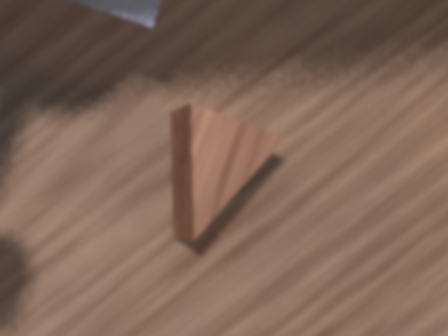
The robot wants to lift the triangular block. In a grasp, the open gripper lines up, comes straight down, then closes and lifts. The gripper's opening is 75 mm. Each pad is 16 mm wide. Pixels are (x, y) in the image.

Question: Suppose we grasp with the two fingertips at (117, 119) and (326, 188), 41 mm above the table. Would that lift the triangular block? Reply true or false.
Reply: false
